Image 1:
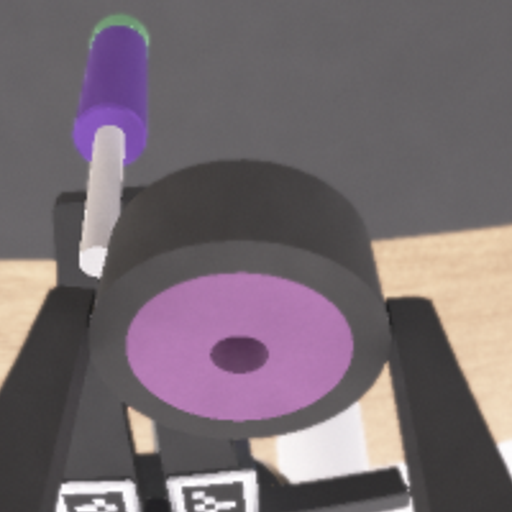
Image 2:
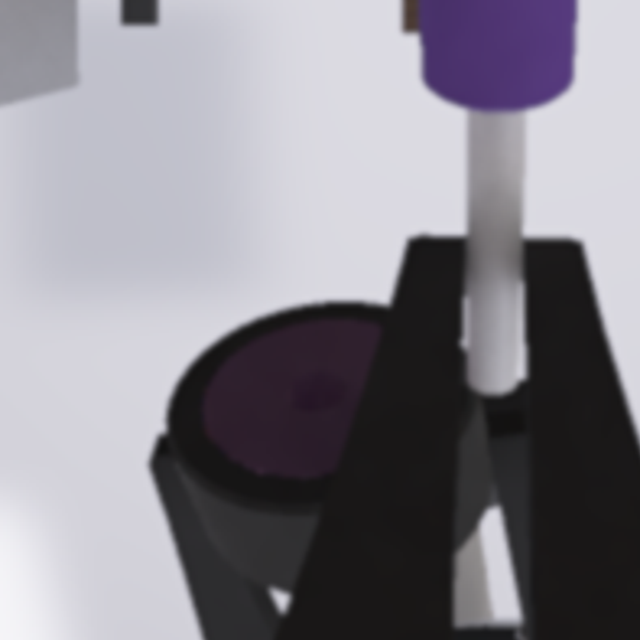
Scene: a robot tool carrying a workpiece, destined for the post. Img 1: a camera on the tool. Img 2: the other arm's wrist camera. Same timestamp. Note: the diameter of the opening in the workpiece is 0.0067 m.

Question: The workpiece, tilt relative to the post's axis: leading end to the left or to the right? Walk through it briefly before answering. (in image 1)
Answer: Leading end at (239, 266)
10 mm back along its center line: (239, 319)
If it were straight, that would be at (249, 317)
The difference has a component of 9.3 px to the left
At about 8.2 px/mm, that's 9.3 / 8.2 = 1.1 mm
Its rear end leans asin(1.1 / 10) = 6° that way, so its leading end points to the right
Answer: right
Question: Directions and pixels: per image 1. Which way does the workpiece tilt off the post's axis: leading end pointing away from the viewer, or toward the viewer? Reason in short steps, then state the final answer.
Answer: If it were straight, the workpiece would be seen about 40° from end-on
It's seen about 42° from end-on
Its rear end leans 42 - 40 = 2° away from the viewer, so its leading end points toward the viewer
Answer: toward
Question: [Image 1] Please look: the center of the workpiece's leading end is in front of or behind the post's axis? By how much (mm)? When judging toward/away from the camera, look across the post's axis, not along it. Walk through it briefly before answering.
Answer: Leading end at (239, 266), post at (98, 262)
Gap along the axis ≈ 3.8 mm
Pushed straight on, it lands at (236, 248)
Its miss has a component of 8.6 px toward the viewer
Scale that way ≈ 5.66 px/mm
Offset = 8.6 / 5.66 = 1.5 mm
Answer: 1.5 mm in front
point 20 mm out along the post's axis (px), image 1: (90, 368)
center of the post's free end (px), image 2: (492, 376)
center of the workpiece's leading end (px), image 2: (316, 390)
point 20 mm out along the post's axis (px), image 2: (491, 490)
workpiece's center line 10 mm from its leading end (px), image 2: (335, 451)
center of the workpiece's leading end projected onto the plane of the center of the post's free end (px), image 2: (313, 366)
